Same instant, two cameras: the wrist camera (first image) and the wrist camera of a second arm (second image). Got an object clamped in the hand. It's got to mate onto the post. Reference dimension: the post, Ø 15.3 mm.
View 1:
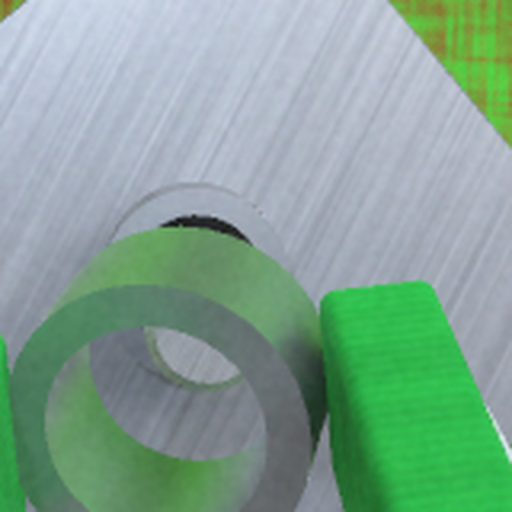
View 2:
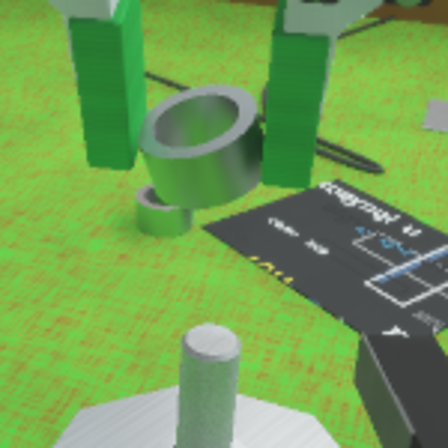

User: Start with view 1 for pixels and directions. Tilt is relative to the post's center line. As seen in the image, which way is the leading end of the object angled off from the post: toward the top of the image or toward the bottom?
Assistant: top
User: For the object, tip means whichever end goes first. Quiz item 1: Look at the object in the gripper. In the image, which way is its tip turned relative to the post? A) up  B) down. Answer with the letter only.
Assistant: A
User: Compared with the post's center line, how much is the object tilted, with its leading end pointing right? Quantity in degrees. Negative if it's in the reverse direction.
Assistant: +14
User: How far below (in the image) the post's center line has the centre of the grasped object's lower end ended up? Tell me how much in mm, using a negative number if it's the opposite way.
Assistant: -3.5
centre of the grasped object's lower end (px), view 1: (189, 363)
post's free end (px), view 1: (208, 329)
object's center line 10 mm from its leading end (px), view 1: (166, 410)
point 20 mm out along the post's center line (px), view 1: (216, 357)
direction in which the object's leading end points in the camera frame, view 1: [0.19, -0.19, 0.96]
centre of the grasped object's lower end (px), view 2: (211, 171)
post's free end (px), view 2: (211, 339)
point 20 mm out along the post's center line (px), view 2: (216, 272)
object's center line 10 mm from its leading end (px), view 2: (200, 137)
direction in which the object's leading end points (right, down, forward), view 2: [0.30, 0.73, 0.62]
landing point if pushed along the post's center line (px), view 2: (201, 328)
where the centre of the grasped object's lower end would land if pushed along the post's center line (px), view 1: (178, 299)
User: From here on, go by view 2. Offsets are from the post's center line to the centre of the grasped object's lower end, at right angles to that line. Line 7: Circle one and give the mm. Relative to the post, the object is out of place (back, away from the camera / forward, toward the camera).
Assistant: Back, away from the camera, 4.2 mm
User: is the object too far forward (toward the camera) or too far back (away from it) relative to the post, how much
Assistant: too far back, 4.2 mm
